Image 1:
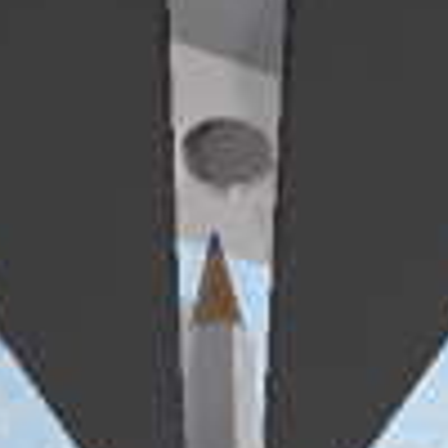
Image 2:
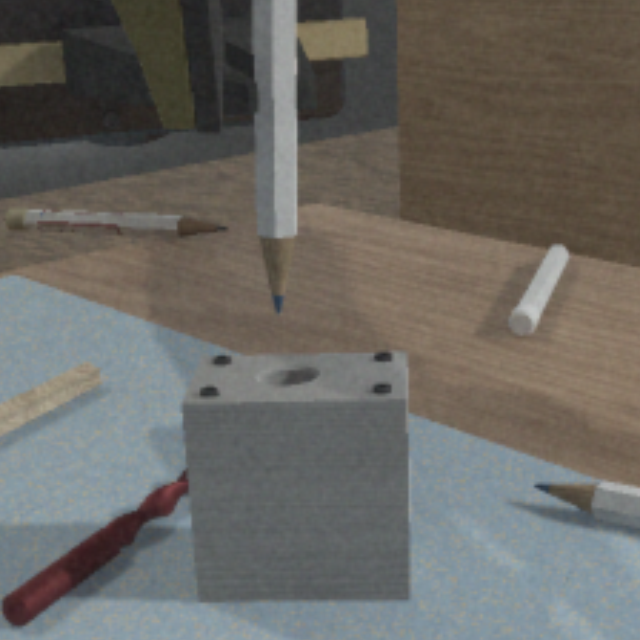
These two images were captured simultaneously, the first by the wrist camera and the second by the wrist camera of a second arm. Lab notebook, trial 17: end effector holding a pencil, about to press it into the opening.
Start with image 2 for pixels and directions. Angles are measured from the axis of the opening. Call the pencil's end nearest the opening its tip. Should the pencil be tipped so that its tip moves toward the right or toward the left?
Its tip should move toward the right.

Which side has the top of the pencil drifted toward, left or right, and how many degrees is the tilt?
Right, 2°

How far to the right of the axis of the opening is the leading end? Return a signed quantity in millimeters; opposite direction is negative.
-1.4

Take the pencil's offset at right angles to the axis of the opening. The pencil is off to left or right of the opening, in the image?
Left
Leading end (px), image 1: (214, 234)
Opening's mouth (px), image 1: (223, 158)
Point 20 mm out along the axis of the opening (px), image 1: (222, 270)
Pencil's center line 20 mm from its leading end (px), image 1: (218, 354)
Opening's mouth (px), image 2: (287, 375)
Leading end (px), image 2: (278, 313)
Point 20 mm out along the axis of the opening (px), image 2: (283, 289)
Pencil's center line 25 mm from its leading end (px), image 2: (276, 201)
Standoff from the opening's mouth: 14.5 mm
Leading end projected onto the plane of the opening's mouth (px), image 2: (281, 374)
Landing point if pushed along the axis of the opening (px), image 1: (215, 153)
